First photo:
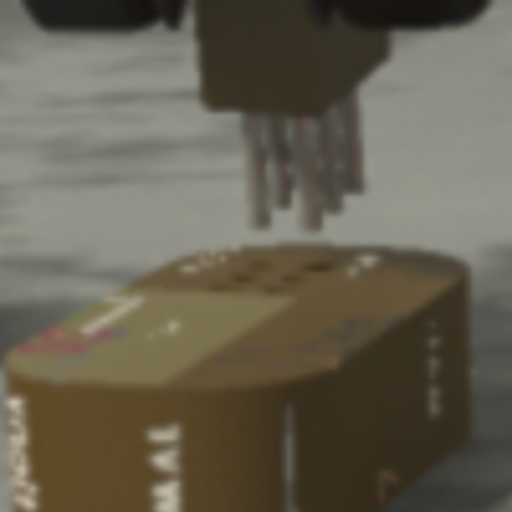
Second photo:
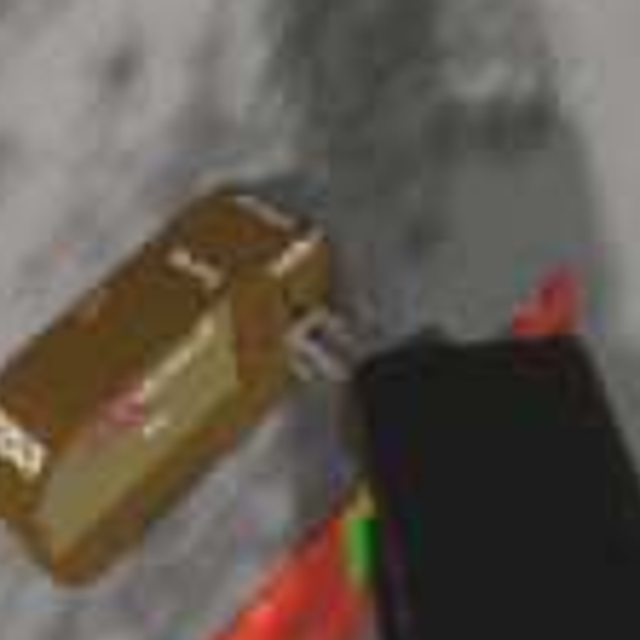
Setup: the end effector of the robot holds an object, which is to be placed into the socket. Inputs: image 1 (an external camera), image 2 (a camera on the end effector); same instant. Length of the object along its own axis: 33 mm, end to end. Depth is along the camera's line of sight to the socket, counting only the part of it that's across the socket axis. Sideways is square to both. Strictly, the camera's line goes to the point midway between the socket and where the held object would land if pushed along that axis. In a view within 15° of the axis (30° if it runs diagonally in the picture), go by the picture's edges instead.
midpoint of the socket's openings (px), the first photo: (273, 277)
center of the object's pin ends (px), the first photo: (307, 208)
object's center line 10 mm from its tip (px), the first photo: (296, 51)
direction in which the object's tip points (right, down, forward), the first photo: [0.07, 0.84, 0.53]
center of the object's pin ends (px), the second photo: (324, 330)
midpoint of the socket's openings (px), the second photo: (269, 326)
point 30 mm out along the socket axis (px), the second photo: (546, 514)
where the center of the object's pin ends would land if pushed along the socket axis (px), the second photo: (295, 311)
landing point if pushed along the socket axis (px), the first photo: (309, 266)

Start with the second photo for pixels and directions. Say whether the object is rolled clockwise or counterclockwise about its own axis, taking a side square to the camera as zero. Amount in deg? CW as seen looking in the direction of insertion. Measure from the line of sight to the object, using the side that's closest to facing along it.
Hard to tell from this view: somewhere between 44° clockwise and 14° clockwise. A closer look or another angle would help.

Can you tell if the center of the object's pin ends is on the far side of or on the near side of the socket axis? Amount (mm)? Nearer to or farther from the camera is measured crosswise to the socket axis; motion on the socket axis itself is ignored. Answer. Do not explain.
far side, 3 mm

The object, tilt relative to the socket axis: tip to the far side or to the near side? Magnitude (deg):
far side, 4°

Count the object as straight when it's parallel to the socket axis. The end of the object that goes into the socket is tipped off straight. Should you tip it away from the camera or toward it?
toward

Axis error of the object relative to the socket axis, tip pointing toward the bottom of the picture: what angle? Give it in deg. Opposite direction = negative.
-8

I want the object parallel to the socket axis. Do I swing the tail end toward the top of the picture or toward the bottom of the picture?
up

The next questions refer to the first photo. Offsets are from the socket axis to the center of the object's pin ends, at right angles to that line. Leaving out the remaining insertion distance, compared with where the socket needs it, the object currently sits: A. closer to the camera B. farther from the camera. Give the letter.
B

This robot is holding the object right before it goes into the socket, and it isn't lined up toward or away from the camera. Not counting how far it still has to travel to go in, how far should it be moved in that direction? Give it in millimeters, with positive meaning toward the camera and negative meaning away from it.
+3 mm
